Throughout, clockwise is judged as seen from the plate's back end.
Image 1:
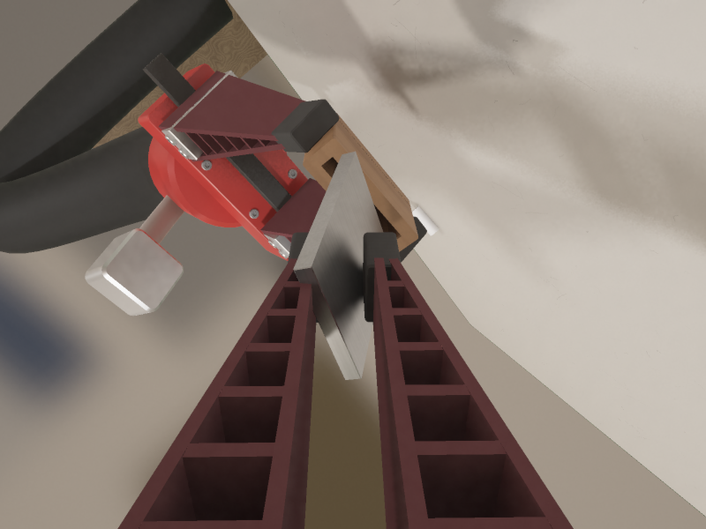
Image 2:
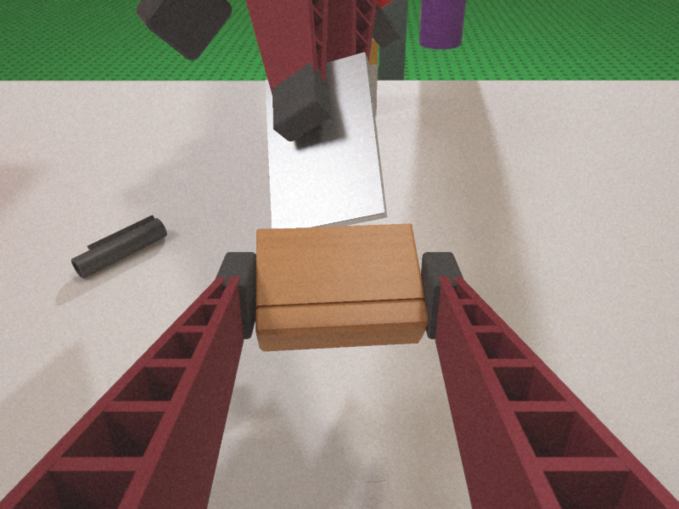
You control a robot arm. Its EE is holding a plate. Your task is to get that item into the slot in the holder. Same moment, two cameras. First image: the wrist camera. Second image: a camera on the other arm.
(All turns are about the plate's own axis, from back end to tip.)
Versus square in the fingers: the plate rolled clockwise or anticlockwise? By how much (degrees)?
Anticlockwise, 18.6°
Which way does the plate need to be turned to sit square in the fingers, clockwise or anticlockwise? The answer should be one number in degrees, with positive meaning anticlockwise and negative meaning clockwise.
-18.6
